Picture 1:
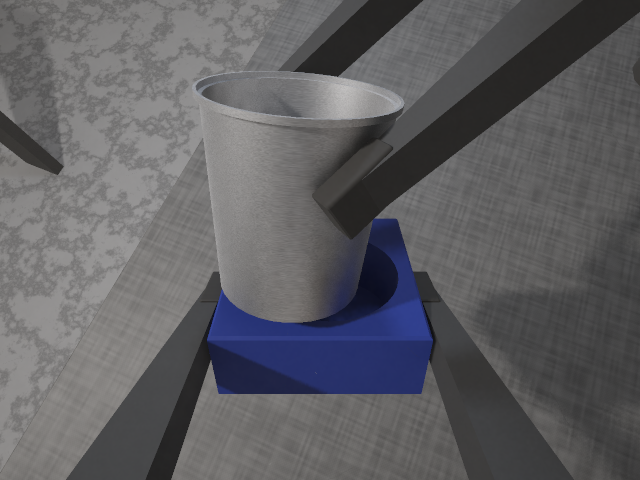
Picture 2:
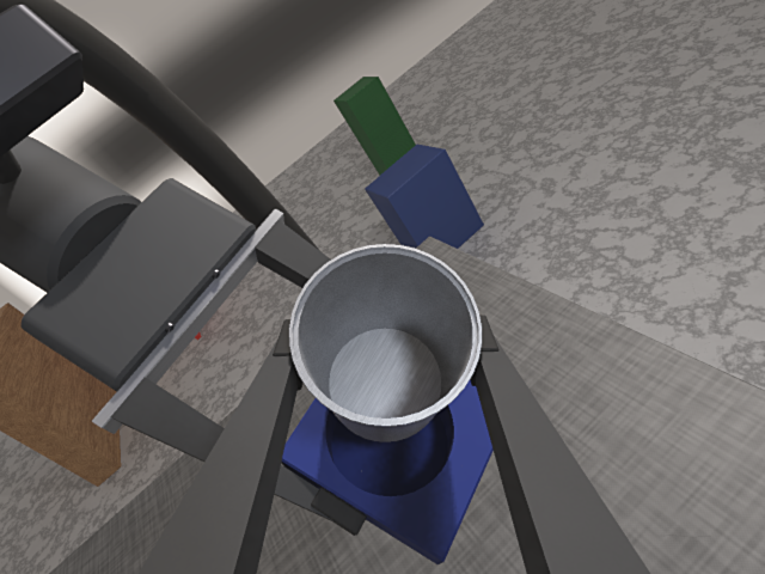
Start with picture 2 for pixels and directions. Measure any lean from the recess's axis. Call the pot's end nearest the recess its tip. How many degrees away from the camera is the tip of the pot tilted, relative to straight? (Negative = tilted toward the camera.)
6°

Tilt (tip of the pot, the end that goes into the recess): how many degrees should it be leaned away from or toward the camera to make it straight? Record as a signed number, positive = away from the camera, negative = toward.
-6°

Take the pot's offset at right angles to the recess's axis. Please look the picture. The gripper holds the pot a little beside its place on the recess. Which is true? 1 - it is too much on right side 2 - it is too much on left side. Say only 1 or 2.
2

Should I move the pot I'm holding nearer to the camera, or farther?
I should move it nearer.

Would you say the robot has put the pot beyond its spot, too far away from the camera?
Yes
